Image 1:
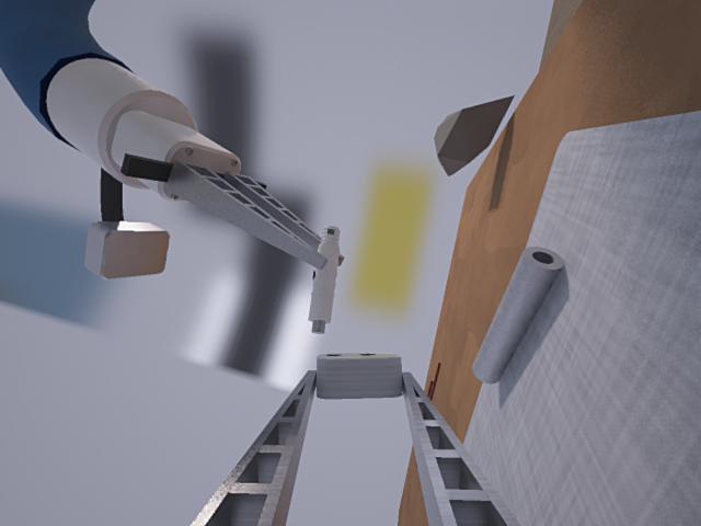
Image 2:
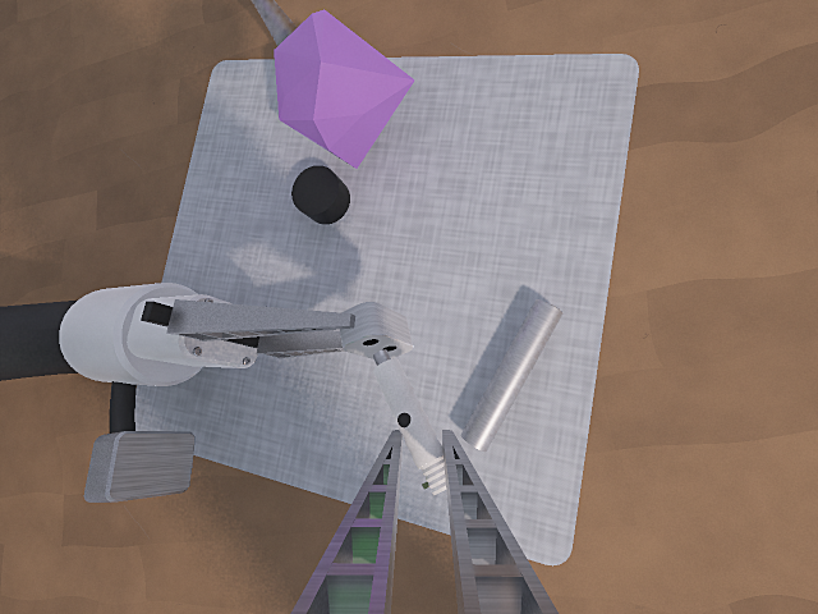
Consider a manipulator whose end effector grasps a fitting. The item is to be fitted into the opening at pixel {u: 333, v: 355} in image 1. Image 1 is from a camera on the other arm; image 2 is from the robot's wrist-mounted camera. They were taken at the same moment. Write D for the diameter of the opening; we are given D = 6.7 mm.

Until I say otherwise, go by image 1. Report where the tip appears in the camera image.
(317, 333)
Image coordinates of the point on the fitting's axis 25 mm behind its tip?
(324, 283)
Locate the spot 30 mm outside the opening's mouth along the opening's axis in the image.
(333, 289)
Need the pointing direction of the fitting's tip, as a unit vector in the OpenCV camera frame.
[-0.10, 0.92, -0.37]
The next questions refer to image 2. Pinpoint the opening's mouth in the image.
(370, 342)
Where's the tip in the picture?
(379, 353)
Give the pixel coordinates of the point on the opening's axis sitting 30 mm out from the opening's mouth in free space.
(383, 409)
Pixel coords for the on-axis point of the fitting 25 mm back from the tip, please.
(406, 409)
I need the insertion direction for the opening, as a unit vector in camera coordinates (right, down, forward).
[-0.21, -0.88, 0.42]
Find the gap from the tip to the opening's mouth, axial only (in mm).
9.6 mm
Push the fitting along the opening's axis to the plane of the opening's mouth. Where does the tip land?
(375, 332)
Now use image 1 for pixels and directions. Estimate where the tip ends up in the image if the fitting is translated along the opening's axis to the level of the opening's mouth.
(317, 353)
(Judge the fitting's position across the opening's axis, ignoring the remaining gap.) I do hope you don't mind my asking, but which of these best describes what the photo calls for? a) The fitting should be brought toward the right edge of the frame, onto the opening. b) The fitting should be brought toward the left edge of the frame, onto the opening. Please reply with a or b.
a
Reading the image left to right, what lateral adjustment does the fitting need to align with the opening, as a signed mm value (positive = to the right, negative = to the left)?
+7.5 mm
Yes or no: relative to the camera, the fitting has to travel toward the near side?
Yes
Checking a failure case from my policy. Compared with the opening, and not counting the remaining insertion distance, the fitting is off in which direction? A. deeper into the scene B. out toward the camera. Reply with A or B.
A
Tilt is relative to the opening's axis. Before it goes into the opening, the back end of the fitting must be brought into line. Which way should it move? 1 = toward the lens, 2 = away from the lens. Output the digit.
1
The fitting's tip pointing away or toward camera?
toward
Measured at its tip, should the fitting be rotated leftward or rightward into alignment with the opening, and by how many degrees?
Rightward, 7°
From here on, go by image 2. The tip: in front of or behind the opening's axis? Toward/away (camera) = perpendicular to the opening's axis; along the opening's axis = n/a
in front
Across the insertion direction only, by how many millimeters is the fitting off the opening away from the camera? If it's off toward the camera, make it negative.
-10.8 mm
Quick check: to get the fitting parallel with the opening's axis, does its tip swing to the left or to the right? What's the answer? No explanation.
right
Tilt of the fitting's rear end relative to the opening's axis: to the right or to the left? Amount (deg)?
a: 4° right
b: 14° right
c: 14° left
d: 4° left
b
